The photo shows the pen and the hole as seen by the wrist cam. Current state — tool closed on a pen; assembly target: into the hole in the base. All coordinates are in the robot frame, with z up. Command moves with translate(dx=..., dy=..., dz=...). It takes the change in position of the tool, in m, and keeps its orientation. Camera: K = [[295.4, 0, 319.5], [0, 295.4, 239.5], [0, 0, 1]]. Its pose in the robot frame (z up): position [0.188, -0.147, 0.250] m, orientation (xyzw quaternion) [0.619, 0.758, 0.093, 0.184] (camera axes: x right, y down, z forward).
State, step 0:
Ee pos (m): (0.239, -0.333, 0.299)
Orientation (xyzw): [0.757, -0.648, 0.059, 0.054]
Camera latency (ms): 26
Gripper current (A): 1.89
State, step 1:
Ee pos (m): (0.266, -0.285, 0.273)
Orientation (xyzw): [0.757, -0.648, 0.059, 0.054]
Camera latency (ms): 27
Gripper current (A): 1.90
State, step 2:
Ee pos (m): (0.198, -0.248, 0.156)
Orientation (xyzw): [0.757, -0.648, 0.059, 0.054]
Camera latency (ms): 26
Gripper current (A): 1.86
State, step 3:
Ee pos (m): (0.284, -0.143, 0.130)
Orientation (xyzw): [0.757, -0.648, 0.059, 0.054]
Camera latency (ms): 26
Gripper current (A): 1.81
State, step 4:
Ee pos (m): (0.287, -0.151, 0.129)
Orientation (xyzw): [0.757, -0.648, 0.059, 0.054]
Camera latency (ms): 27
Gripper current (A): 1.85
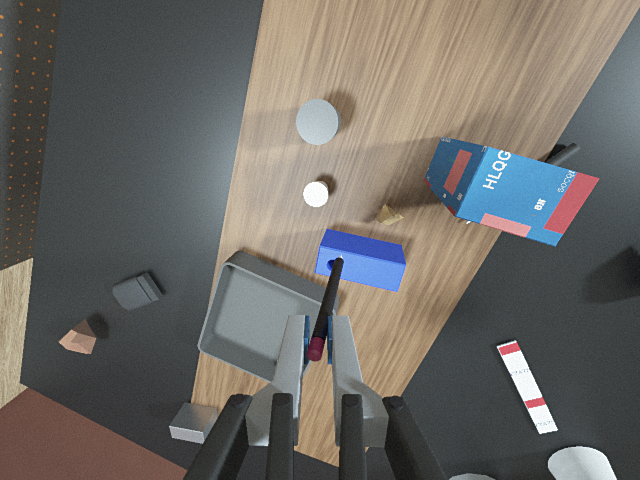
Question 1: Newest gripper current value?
1.85 A
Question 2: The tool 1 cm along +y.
translate(dx=0.000, dy=0.010, dz=0.000)
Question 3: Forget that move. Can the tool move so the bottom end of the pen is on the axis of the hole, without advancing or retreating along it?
translate(dx=0.015, dy=-0.004, dz=0.000)
